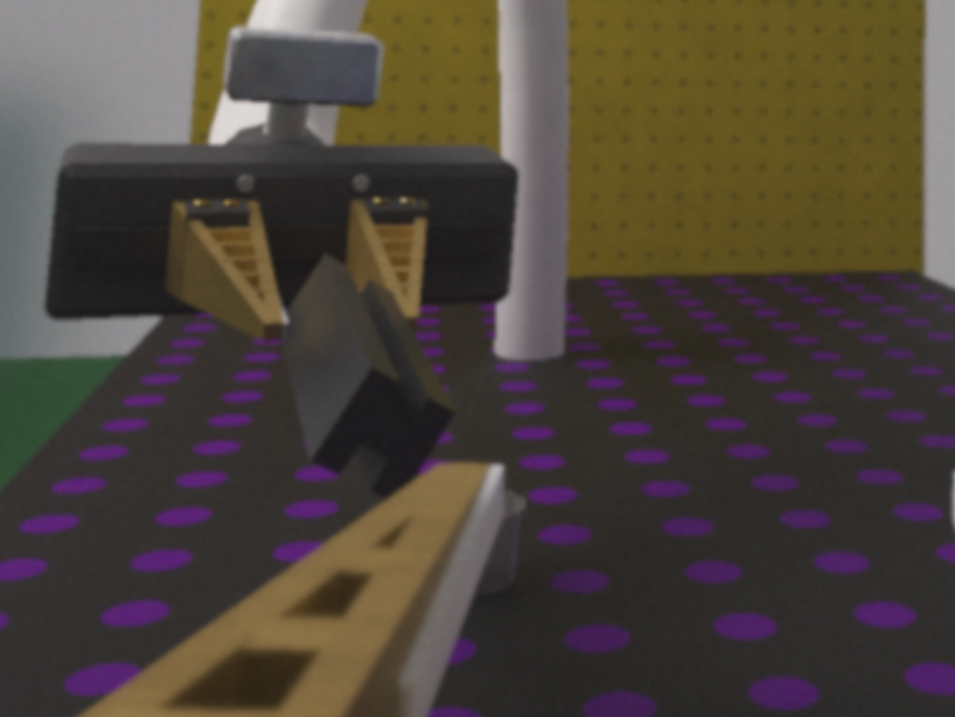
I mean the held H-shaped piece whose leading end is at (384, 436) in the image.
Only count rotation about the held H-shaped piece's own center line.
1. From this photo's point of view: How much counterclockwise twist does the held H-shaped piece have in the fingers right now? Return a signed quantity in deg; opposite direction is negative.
-29.8

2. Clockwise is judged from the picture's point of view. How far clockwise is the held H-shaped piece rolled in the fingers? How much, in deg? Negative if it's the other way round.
29.8

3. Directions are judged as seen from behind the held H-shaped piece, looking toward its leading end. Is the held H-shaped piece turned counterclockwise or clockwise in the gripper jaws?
counterclockwise
